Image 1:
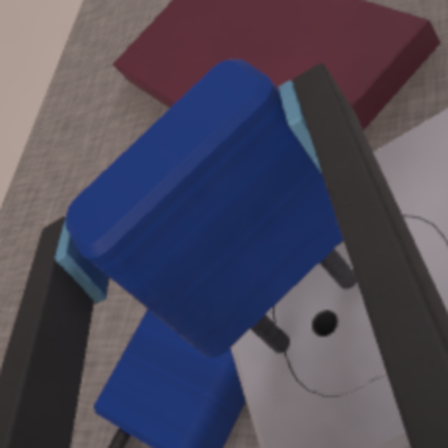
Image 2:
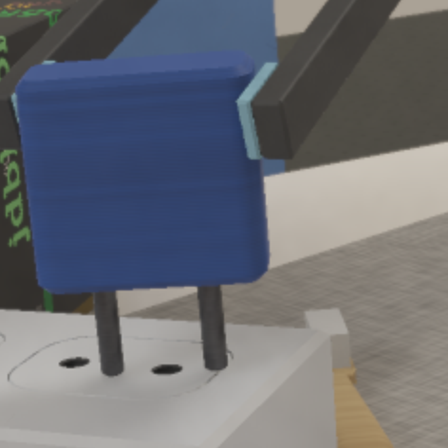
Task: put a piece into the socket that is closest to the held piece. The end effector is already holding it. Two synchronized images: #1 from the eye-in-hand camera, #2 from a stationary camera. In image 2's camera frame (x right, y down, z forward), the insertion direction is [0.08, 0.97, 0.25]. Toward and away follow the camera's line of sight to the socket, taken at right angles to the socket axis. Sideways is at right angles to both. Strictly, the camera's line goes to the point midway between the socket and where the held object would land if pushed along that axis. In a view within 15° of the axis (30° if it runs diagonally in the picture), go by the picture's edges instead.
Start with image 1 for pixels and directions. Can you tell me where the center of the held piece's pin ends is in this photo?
[315, 313]
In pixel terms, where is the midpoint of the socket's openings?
[365, 301]
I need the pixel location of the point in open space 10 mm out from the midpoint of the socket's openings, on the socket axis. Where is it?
[345, 278]
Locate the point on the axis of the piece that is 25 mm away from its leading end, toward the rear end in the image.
[256, 250]
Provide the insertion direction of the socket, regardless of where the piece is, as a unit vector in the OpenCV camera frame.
[0.55, 0.57, 0.61]
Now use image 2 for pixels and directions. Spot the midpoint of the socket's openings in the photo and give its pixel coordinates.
[120, 366]
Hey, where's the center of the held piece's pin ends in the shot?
[164, 370]
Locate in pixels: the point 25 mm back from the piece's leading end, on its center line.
[151, 240]
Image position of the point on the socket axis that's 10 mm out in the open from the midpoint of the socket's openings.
[115, 314]
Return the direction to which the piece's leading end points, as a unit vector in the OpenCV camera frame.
[0.10, 0.95, 0.29]
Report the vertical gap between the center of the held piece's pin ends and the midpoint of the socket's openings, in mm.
1 mm
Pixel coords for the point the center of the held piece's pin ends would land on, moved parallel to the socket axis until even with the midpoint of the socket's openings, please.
[164, 374]
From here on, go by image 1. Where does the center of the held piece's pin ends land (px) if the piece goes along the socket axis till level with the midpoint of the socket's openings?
[317, 314]
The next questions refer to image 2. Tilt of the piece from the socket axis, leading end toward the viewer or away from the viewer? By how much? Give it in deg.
Away, 2°
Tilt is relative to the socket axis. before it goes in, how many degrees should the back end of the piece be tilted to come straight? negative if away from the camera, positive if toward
-2°
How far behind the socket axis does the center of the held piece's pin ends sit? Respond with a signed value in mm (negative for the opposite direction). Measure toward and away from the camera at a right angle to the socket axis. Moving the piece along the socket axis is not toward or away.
-7
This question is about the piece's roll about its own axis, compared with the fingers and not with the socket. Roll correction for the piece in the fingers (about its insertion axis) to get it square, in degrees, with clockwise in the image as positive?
21°
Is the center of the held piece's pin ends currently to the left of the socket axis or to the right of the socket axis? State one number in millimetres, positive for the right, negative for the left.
8
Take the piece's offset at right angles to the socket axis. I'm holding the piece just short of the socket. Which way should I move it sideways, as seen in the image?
Left.
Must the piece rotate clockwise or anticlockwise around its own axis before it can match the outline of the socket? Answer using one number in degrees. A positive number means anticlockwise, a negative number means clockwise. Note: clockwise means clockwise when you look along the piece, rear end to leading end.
-18
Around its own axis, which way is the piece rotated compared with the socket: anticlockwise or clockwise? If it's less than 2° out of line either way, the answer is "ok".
Anticlockwise
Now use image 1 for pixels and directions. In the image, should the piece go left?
No
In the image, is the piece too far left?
Yes
